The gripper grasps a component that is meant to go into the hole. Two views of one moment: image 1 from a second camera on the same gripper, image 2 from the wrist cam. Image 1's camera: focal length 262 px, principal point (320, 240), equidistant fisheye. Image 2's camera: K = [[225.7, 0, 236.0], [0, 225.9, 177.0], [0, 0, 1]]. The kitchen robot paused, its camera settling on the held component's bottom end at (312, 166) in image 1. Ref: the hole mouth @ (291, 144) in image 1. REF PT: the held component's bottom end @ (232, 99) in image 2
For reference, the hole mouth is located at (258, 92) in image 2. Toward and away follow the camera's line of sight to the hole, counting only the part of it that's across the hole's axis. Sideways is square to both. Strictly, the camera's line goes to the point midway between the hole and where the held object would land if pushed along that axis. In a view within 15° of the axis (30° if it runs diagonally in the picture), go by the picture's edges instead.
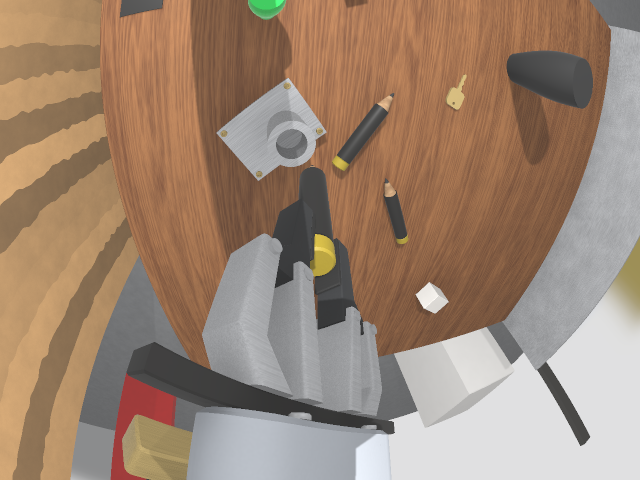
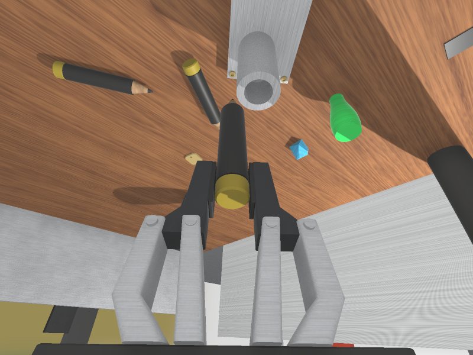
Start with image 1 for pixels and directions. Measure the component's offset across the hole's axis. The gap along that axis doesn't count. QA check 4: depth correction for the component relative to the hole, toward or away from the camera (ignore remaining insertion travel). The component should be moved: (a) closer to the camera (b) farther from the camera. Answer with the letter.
a
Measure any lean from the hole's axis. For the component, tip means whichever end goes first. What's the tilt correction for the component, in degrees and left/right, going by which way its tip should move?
10° left
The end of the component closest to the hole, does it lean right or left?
It leans right.
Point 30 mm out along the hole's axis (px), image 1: (296, 155)
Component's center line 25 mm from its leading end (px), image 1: (312, 181)
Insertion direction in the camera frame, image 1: [-0.19, -0.57, 0.80]
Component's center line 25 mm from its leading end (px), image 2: (232, 116)
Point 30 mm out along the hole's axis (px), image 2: (259, 117)
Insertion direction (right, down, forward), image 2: [0.03, -0.82, 0.57]
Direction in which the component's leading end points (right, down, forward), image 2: [-0.01, -0.72, 0.69]
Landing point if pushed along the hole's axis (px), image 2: (232, 93)
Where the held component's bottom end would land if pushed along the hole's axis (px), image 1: (310, 162)
